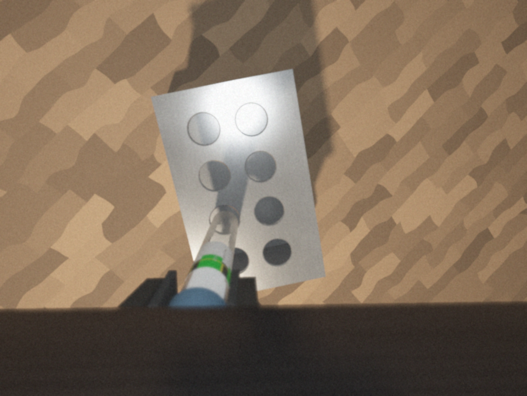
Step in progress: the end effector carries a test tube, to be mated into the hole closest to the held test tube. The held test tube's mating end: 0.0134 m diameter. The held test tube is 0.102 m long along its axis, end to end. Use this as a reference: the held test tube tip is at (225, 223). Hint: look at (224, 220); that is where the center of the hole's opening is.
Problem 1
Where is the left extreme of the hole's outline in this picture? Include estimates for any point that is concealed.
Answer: (210, 218)
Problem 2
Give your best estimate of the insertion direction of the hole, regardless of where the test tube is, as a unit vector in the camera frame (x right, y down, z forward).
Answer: [-0.07, -0.25, 0.97]
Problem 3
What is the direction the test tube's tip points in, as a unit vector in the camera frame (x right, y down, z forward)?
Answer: [-0.03, -0.19, 0.98]
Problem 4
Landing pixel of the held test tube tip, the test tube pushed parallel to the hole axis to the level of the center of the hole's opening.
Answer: (225, 221)
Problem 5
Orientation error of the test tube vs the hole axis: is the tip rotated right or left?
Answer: Right
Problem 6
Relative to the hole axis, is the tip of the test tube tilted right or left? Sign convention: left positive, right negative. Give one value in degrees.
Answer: -3
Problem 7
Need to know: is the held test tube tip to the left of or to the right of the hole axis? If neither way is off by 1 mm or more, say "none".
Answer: none
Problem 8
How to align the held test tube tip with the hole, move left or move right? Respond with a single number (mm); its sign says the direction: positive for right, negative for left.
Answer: -0.5
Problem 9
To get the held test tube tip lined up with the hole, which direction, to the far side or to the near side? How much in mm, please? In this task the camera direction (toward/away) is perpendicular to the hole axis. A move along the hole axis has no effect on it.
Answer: 0.9 mm to the near side
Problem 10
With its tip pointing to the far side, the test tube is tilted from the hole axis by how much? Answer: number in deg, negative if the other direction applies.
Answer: +3
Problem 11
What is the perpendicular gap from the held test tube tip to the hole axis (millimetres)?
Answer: 1.0
